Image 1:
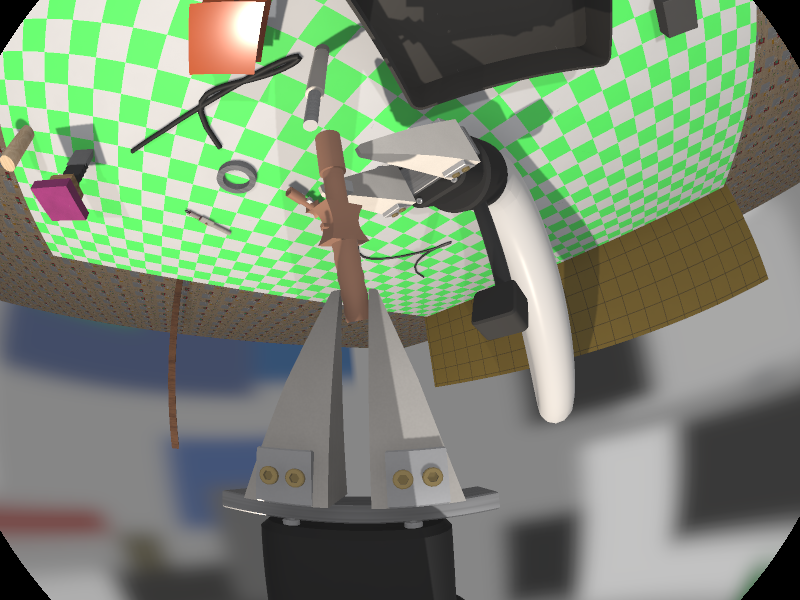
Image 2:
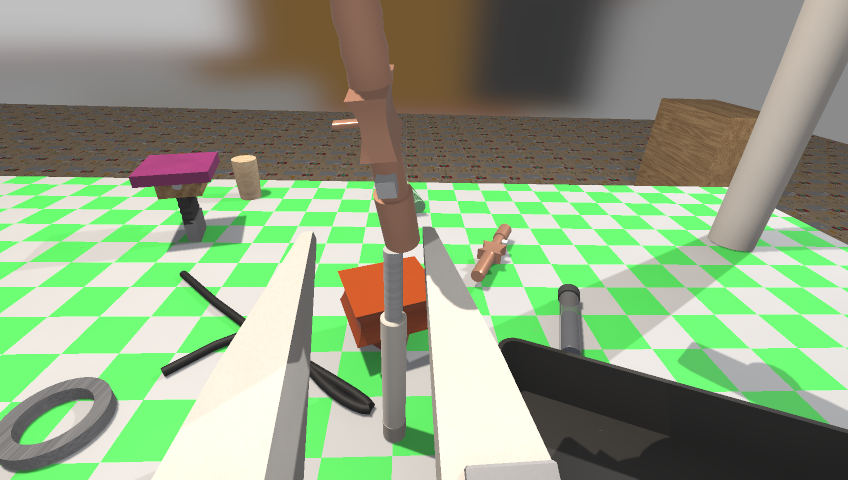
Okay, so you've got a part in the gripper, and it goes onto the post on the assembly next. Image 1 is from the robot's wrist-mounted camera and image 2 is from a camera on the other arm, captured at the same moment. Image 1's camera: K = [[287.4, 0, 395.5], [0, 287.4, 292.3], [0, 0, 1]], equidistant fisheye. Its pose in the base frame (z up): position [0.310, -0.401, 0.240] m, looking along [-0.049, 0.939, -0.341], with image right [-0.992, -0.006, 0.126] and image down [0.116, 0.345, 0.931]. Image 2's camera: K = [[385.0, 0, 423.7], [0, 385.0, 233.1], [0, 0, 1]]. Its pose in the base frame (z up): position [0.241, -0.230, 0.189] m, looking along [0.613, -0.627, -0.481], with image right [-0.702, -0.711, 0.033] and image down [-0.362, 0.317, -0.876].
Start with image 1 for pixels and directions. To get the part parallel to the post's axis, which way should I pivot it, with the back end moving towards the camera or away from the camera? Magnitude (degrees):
14.3 deg towards
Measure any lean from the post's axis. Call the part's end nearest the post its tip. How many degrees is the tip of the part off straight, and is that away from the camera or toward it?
14.3°, toward the camera
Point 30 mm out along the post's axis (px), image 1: (306, 164)
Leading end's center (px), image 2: (402, 240)
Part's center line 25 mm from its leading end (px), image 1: (333, 178)
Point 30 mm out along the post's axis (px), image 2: (392, 174)
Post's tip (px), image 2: (393, 248)
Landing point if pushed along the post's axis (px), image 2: (402, 260)
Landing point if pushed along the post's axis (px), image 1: (327, 127)
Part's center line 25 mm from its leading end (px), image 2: (391, 183)
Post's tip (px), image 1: (310, 125)
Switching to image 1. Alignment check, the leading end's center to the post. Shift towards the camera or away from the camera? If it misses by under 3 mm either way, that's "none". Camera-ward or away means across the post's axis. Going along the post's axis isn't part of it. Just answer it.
none
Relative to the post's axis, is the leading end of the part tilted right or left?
Left
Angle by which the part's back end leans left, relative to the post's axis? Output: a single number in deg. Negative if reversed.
-8.7
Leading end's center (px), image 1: (327, 137)
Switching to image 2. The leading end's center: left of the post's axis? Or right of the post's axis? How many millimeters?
3 mm right
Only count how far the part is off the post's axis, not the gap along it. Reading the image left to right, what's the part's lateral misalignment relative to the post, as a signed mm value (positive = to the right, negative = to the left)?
+3 mm
